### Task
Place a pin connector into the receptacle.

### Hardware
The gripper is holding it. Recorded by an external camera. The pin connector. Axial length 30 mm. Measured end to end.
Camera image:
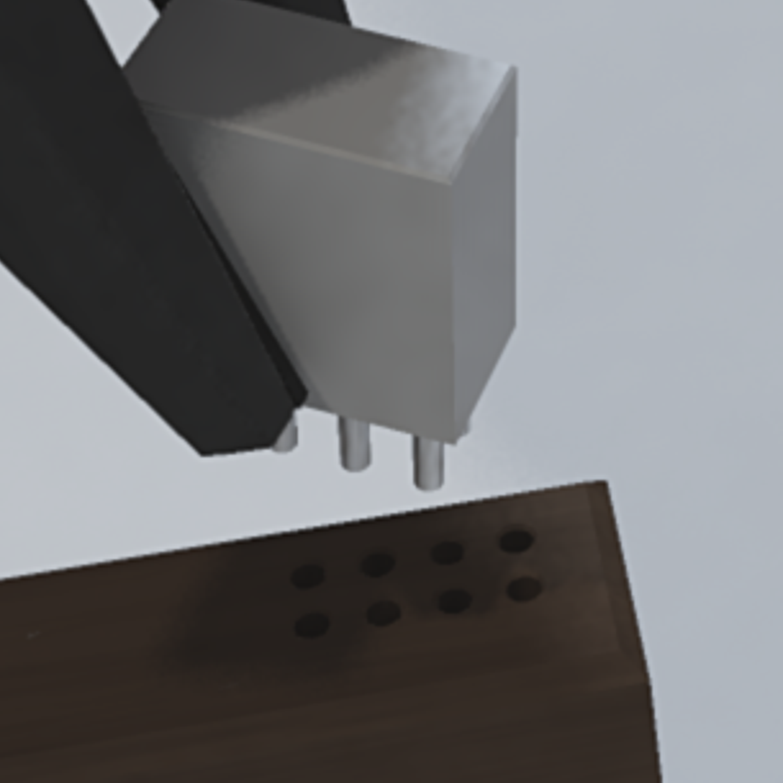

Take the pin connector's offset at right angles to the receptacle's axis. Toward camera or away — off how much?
4.3 mm toward the camera.
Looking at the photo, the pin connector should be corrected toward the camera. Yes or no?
No
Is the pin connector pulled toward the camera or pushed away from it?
pulled
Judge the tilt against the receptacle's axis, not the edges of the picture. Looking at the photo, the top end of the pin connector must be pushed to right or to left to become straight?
left
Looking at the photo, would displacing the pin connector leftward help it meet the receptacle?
No
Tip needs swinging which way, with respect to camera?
Toward the camera.
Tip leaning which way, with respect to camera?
Away from the camera.
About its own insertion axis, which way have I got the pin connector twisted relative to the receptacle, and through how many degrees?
Clockwise, through 27 degrees.
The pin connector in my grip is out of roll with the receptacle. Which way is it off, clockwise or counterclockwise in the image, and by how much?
Clockwise, by 27°.
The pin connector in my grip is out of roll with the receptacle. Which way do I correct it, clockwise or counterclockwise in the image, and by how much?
Counterclockwise, by 27°.
